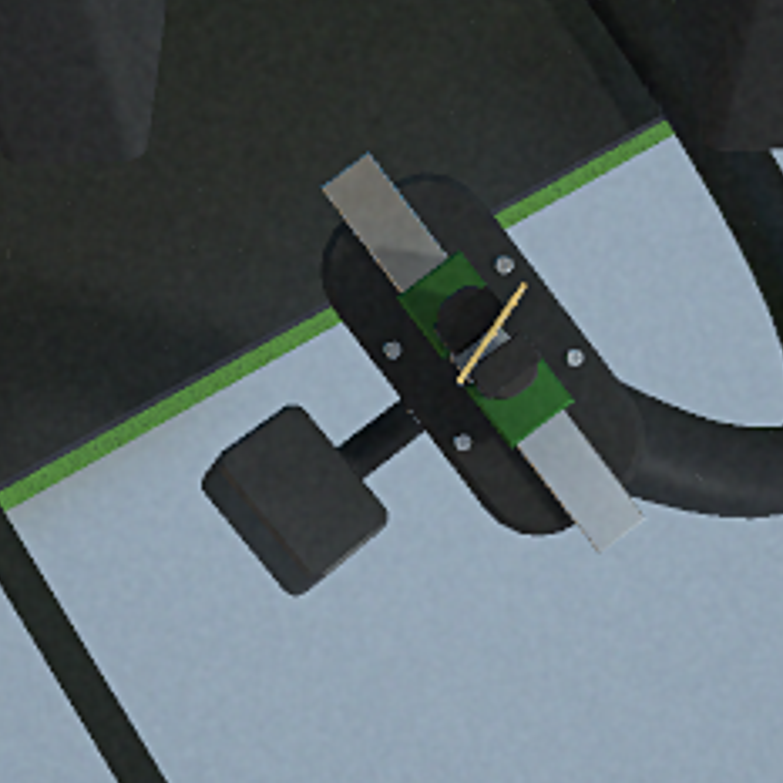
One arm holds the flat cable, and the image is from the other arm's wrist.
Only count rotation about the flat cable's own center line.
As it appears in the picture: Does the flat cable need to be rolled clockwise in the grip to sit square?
yes

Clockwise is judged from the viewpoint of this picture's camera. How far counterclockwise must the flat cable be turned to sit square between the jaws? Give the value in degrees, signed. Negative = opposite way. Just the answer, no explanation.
-19

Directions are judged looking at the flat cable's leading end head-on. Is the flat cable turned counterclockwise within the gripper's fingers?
yes

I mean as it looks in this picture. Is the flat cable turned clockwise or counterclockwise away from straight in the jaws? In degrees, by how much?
counterclockwise, 19 degrees
